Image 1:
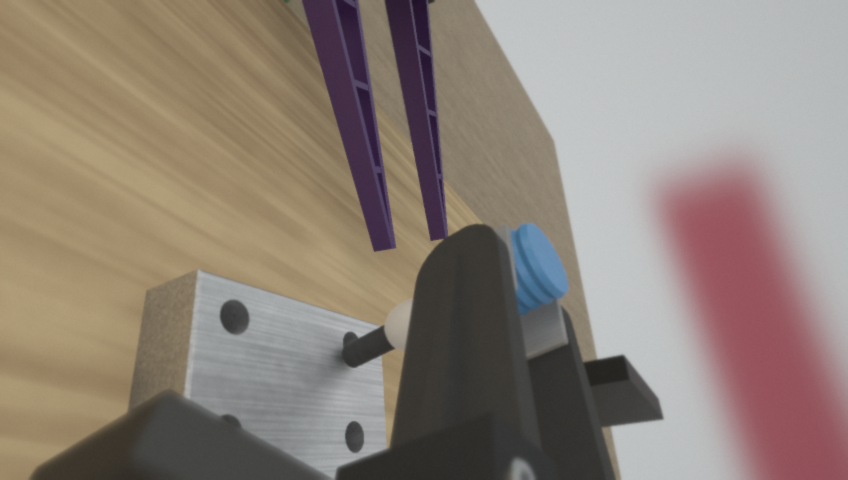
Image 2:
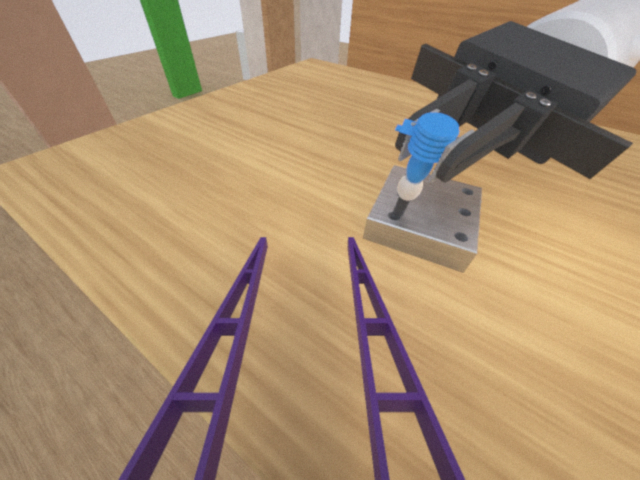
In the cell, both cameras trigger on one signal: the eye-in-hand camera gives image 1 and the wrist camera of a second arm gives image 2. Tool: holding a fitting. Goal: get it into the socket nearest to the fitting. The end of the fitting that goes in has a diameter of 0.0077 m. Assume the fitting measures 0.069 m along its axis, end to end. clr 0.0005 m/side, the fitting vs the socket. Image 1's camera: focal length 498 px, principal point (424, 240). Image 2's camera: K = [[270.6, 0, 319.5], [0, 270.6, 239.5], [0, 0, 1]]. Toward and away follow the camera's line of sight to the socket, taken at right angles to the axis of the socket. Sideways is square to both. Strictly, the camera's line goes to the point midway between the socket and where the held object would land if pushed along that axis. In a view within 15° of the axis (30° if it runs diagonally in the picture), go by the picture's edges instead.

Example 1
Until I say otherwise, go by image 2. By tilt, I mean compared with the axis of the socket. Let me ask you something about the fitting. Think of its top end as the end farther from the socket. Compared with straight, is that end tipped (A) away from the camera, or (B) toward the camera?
B

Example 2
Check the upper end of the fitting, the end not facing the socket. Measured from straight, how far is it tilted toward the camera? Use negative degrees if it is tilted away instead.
9.0°
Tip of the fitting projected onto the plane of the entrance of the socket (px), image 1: (348, 356)
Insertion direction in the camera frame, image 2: [-0.03, 0.68, 0.73]
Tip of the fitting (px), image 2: (398, 212)
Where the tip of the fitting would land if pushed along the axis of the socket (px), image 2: (397, 213)

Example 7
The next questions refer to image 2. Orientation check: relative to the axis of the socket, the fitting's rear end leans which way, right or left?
Right
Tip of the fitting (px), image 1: (350, 356)
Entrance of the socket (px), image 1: (352, 345)
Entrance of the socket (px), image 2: (393, 216)
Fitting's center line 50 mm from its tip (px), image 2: (424, 154)
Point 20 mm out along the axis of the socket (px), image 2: (401, 192)
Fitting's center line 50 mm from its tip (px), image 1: (485, 288)

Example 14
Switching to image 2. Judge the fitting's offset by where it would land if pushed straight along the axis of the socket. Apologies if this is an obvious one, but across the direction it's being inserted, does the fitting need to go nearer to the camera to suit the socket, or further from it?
nearer

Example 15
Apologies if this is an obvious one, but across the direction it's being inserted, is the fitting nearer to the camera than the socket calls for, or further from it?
further
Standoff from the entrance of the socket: 0.7 mm
